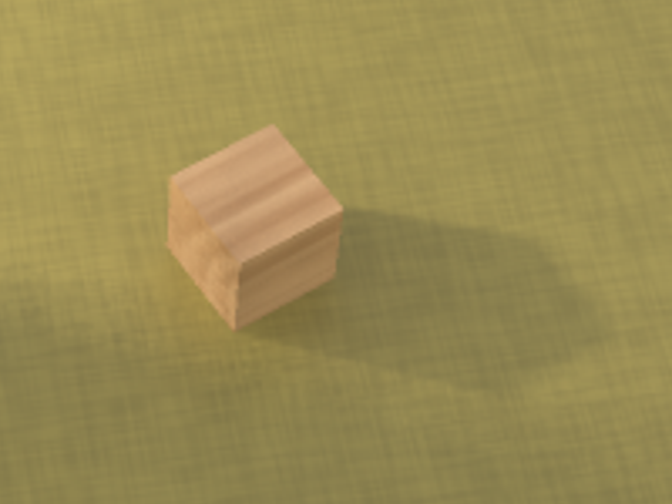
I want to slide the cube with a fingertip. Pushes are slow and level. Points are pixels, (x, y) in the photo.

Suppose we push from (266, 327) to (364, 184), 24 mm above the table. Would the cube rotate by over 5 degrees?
Yes.
